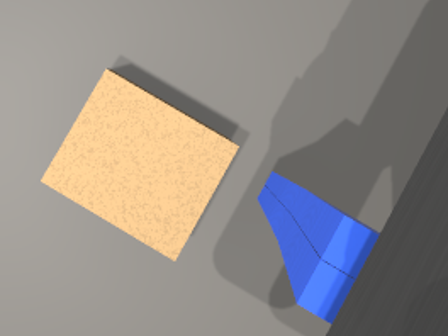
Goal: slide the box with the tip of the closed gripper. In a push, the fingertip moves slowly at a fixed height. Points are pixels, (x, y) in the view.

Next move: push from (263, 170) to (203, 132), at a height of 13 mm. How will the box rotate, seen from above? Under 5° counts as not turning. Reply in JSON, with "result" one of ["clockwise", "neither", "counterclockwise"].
{"result": "counterclockwise"}
